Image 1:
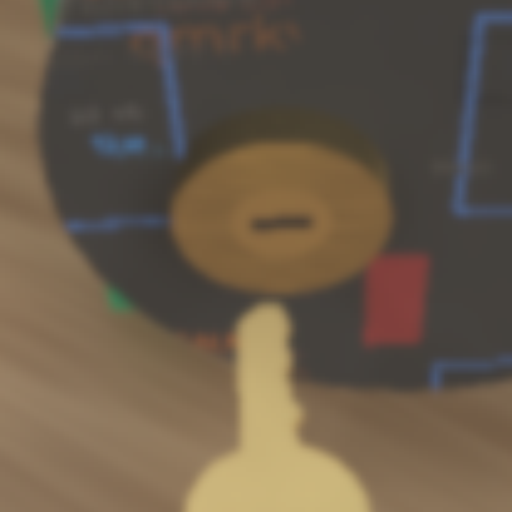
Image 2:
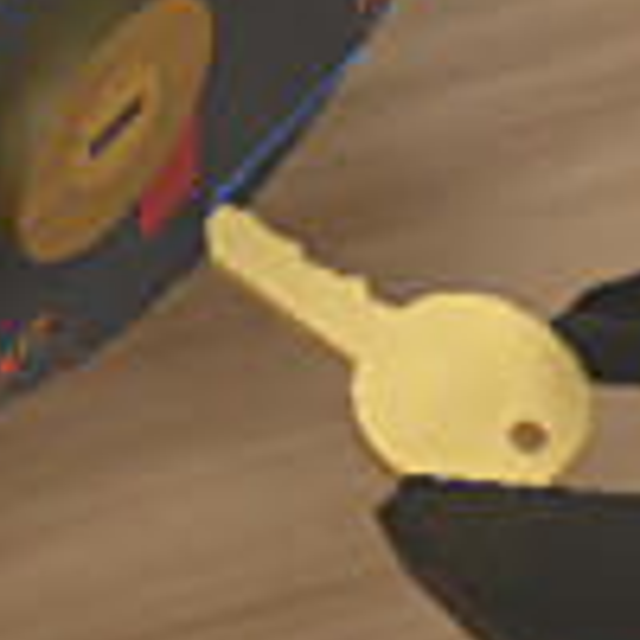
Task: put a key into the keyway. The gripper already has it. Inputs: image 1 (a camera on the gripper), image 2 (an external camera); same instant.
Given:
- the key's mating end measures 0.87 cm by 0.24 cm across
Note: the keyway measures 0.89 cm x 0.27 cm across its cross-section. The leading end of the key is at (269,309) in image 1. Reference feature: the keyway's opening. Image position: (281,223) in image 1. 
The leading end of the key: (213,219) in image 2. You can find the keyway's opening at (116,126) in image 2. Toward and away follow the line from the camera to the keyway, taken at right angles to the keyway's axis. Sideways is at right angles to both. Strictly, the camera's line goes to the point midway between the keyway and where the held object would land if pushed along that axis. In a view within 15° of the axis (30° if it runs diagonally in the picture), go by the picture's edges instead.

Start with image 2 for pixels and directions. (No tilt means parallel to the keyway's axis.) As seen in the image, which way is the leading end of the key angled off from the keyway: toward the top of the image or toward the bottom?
top
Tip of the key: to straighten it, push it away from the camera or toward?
Away
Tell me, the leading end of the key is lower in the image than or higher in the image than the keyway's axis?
Lower
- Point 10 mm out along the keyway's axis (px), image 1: (283,275)
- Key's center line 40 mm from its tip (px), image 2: (520,442)
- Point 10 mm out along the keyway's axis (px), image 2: (191,173)
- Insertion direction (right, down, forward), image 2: [-0.82, -0.43, 0.39]
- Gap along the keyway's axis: 15 mm
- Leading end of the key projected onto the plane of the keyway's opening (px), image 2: (104,150)
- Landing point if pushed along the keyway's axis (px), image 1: (267,232)
